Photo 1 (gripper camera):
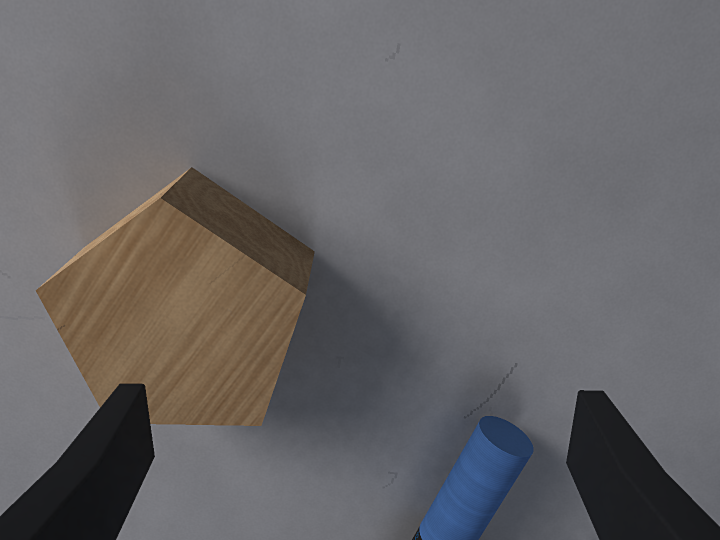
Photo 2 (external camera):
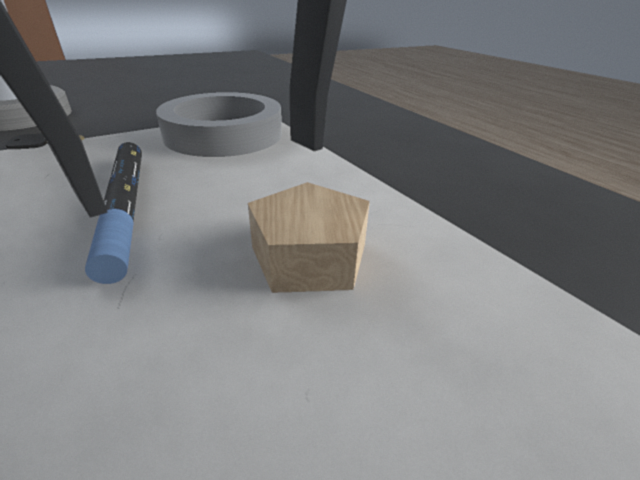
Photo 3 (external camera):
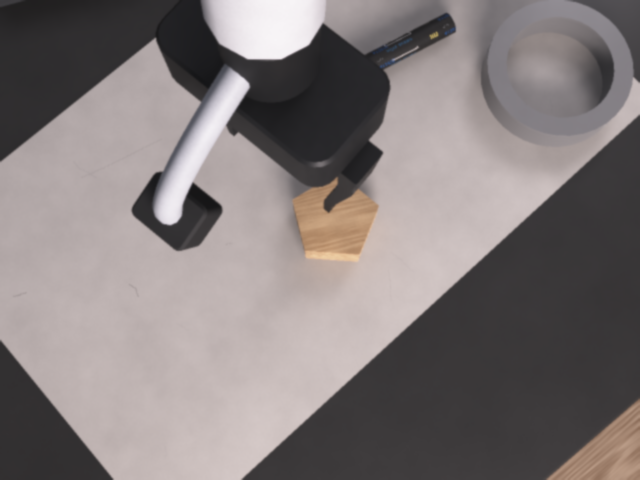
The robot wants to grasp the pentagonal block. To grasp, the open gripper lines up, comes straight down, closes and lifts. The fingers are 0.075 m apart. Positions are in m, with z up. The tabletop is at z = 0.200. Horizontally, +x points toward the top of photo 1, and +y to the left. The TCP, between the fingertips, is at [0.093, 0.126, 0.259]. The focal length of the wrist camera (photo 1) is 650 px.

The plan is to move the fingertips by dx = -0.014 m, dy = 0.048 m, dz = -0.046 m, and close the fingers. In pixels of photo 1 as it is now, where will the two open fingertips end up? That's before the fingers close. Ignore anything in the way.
[25, 355] and [321, 360]

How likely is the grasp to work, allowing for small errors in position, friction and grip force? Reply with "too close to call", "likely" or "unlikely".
likely
